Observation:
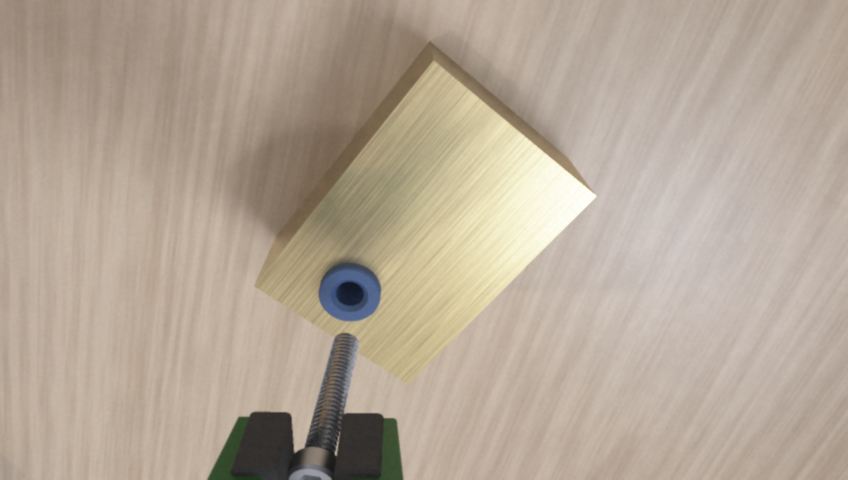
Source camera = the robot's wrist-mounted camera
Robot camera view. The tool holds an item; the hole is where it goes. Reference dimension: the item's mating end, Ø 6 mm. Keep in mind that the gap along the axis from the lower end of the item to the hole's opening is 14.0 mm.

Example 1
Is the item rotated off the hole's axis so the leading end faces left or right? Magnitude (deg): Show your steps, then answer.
Leading end at (346, 341)
30 mm back along its center line: (320, 446)
If it were straight, that would be at (331, 435)
The difference has a component of 9.4 px left
At about 5.42 px/mm, that's 9.4 / 5.42 = 1.7 mm
Its back end leans asin(1.7 / 30) = 3° that way, so its leading end points right
So: Right, 3°
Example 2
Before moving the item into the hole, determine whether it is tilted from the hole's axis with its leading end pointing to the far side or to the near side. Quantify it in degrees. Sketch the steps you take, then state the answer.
If it were straight, the item would be seen about 35° from end-on
It's seen about 41° from end-on
Its back end leans 41 - 35 = 6° to the far side, so its leading end points to the near side
So: Near side, 6°
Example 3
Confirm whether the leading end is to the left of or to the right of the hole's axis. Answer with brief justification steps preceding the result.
Leading end at (346, 341), hole at (349, 296)
Gap along the axis ≈ 14.0 mm
Pushed straight in, it lands at (351, 309)
Its miss has a component of 4.0 px right
Scale that way ≈ 4.08 px/mm
Offset = 4.0 / 4.08 = 1.0 mm
So: Right
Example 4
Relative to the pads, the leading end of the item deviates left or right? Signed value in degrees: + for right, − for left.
4
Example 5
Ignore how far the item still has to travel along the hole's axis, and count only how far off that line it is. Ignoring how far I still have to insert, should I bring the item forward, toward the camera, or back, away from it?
I should bring it forward.
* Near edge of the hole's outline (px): (351, 283)
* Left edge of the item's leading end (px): (333, 339)
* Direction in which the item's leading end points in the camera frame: [0.07, -0.52, 0.85]
